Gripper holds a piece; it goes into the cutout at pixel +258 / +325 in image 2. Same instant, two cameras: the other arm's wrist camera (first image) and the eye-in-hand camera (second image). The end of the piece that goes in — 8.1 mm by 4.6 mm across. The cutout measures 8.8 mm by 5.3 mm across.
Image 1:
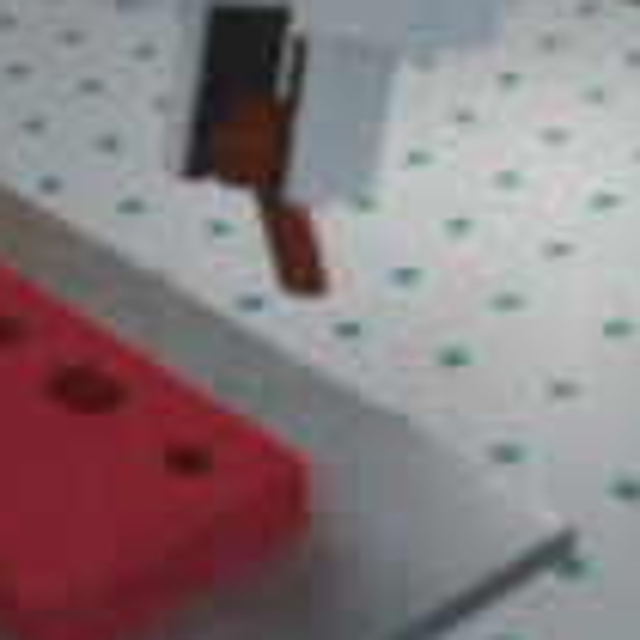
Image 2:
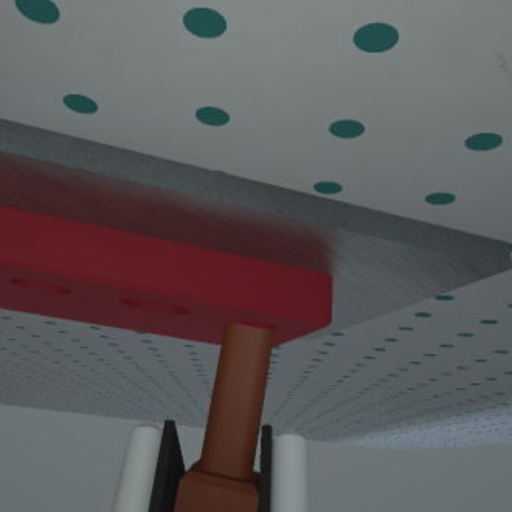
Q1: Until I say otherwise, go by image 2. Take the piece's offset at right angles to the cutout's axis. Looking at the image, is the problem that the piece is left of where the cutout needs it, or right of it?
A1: It's left of it.
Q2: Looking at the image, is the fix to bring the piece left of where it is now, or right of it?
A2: The fix is to bring it right.
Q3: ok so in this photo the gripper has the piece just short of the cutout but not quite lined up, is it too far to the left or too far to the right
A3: too far to the left
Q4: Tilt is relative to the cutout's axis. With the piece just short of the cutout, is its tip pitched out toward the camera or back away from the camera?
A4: Out toward the camera
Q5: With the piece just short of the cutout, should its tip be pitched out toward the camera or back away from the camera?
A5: Back away from the camera
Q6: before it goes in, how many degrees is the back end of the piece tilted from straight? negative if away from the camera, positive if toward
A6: -10°
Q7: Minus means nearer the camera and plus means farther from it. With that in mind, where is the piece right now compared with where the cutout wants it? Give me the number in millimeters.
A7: -35 mm
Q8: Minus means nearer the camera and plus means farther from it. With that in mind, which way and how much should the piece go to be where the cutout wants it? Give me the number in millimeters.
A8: +35 mm
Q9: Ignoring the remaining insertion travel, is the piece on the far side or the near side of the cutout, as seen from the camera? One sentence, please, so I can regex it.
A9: It is on the near side.
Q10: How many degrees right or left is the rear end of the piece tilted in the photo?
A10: 4° left.
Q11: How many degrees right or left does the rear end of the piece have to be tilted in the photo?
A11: 4° right.
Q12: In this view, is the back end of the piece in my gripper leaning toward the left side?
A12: Yes
